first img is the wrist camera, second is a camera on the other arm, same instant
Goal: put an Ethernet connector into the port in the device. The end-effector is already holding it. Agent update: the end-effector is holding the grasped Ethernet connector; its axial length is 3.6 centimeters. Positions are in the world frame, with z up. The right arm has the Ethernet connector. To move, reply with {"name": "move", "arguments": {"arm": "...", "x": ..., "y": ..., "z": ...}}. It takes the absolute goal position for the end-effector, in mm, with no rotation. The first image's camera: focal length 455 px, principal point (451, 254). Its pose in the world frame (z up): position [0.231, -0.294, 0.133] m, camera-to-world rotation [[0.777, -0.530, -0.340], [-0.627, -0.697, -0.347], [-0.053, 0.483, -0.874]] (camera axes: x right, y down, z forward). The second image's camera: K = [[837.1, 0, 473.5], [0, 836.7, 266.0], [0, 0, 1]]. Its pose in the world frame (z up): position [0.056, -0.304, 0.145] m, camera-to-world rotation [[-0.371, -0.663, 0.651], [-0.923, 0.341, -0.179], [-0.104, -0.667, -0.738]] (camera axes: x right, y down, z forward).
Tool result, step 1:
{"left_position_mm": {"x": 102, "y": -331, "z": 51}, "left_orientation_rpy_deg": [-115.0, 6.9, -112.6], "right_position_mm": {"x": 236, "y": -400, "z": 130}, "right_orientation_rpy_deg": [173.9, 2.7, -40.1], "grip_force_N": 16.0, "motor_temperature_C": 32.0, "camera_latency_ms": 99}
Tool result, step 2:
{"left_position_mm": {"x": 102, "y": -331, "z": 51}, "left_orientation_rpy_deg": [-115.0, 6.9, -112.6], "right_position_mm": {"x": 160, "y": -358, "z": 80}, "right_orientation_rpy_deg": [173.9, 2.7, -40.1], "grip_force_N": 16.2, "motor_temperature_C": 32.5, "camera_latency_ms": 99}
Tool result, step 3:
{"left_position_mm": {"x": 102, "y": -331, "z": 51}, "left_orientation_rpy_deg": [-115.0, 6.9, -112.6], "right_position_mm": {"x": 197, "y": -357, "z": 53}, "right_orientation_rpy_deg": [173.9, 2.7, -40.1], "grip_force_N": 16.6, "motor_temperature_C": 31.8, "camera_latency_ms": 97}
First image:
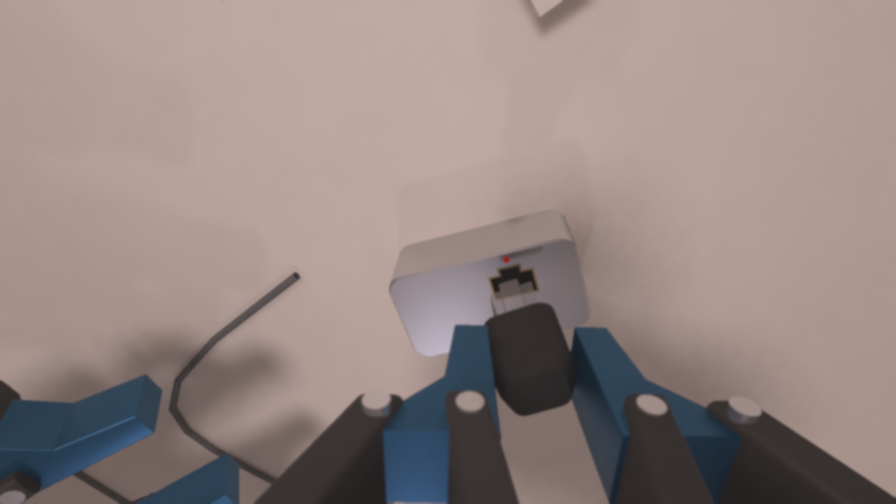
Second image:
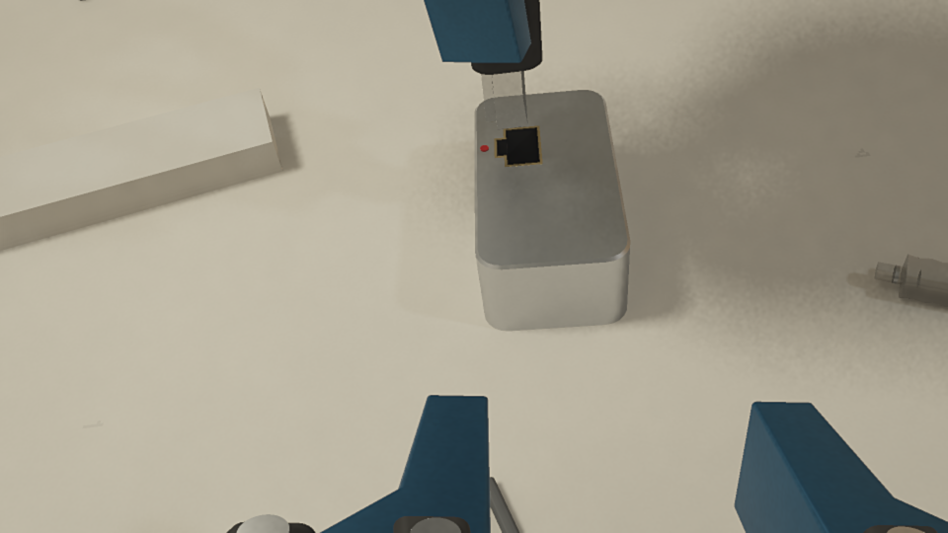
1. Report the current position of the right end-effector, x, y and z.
{"x": 197, "y": -357, "z": 53}
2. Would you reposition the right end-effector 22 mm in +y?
{"name": "move", "arguments": {"arm": "right", "x": 197, "y": -335, "z": 53}}
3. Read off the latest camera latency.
97 ms
